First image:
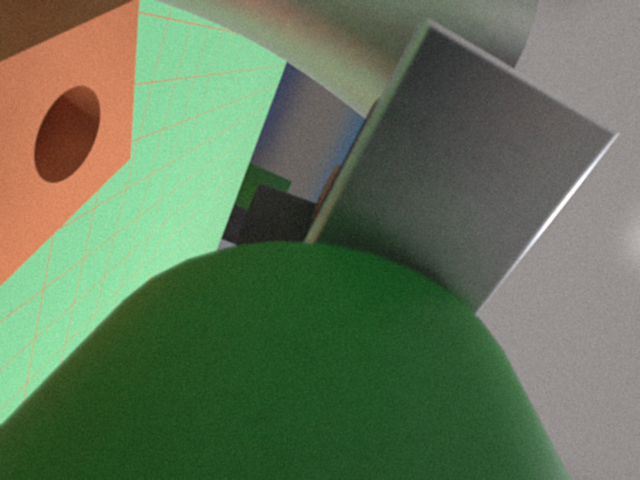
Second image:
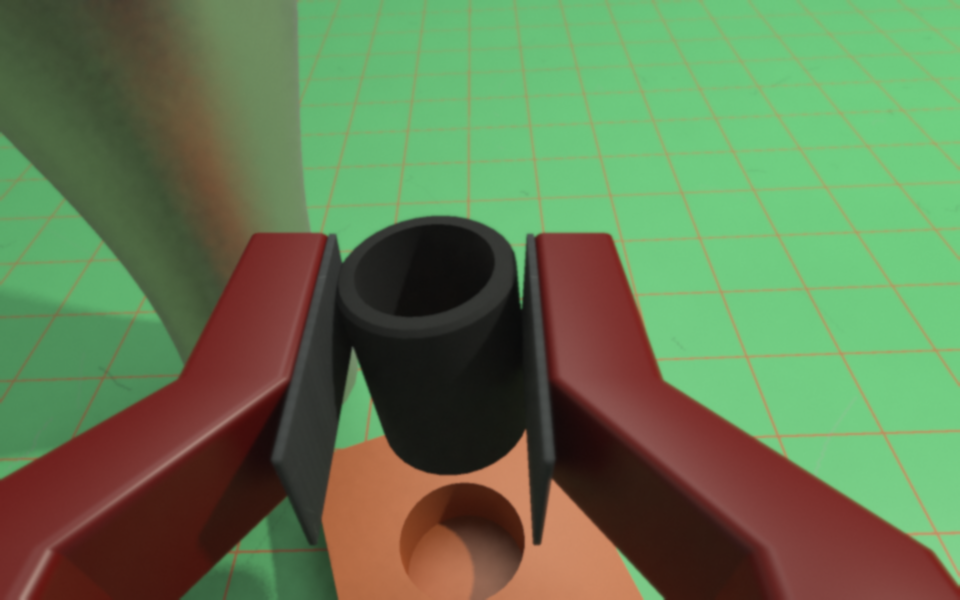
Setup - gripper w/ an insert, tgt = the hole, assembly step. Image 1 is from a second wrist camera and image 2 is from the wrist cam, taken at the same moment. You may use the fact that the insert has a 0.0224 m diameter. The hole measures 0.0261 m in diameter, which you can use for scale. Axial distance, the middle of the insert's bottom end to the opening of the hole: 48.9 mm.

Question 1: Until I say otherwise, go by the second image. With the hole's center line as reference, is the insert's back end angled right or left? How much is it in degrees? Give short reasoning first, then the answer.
Leading end at (456, 410)
20 mm back along its center line: (435, 316)
If it were straight, that would be at (445, 319)
The difference has a component of 10.1 px left
At about 7.73 px/mm, that's 10.1 / 7.73 = 1.3 mm
Its back end leans asin(1.3 / 20) = 4° that way, so its leading end points right
Answer: left, 4°

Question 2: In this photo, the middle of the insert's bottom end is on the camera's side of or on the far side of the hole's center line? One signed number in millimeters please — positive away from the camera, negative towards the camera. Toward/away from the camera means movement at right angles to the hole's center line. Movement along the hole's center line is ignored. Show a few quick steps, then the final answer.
The second image: leading end at (456, 410), hole at (462, 539)
The first image: leading end at (246, 223), hole at (70, 135)
Let g be the gap along the axis, d the offset away from the second image's camera, and s the offset to the right in the second image
s ≈ 1.7 mm
In the second image it looks 18.3 mm out along the axis: 0.42 g + 0.91 d - 0.01 s = 18.3
In the first image it looks 43.1 mm out along the axis: 0.89 g + 0.38 d + 0.23 s = 43.1
Solving: g = 49.1 mm, d = -2.5 mm
Answer: -2.5

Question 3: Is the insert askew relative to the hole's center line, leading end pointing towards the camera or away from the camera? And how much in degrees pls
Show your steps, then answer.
If it were straight, the insert would be seen about 36° from end-on
It's seen about 38° from end-on
Its back end leans 38 - 36 = 2° away from the camera, so its leading end points towards the camera
Answer: towards, 2°

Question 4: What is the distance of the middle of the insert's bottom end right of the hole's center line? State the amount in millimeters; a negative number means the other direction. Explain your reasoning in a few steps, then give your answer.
Leading end at (456, 410), hole at (462, 539)
Gap along the axis ≈ 48.9 mm
Pushed straight in, it lands at (472, 550)
Its miss has a component of 8.5 px right
Scale that way ≈ 4.86 px/mm
Offset = 8.5 / 4.86 = 1.7 mm
Answer: 1.7
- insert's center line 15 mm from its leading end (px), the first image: (300, 241)
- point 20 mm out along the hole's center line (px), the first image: (147, 168)
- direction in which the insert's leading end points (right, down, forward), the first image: [-0.94, -0.32, -0.14]
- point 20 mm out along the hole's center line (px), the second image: (455, 491)
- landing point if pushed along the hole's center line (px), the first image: (62, 145)

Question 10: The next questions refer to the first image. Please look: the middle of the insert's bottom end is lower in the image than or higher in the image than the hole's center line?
lower
